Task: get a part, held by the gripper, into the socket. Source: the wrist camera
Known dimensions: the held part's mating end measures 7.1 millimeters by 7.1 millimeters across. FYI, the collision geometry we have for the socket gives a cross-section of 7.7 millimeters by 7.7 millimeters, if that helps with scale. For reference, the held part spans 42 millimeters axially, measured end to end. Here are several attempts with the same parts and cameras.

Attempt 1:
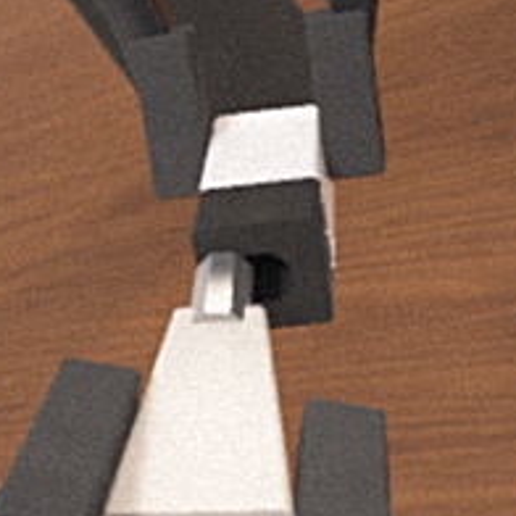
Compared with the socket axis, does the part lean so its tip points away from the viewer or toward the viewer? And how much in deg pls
0°

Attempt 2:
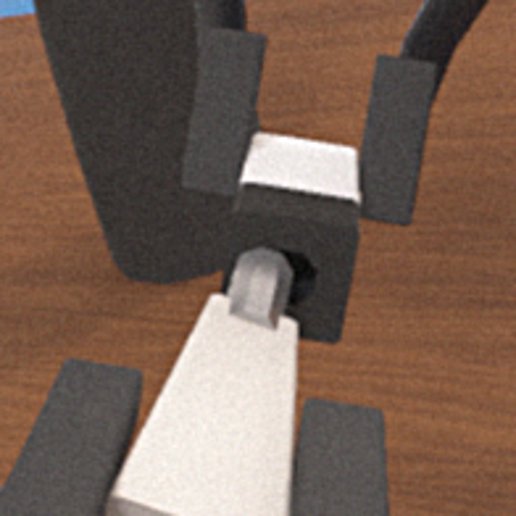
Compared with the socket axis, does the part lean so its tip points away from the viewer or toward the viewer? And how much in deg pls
Toward, 13°
